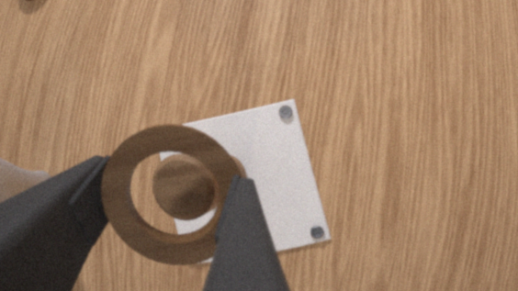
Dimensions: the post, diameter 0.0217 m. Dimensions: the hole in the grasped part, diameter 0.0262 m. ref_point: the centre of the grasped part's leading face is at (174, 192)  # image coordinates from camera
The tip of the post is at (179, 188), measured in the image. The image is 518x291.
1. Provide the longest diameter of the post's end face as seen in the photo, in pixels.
57 px

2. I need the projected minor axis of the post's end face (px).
50 px

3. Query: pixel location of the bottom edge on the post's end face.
(189, 215)

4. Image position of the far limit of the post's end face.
(156, 194)

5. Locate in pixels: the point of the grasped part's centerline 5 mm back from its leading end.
(173, 197)

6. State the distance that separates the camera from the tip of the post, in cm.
10.8 cm

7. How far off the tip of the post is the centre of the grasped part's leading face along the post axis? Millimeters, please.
7 mm

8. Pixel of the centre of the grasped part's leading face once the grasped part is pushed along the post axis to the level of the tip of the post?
(183, 190)

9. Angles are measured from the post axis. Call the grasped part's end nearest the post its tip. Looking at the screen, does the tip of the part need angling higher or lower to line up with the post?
Lower

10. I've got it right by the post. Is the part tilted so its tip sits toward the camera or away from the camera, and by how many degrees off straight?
Tip away from the camera, 16°

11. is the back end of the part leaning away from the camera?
no

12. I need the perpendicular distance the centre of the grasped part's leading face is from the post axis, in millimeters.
1 mm
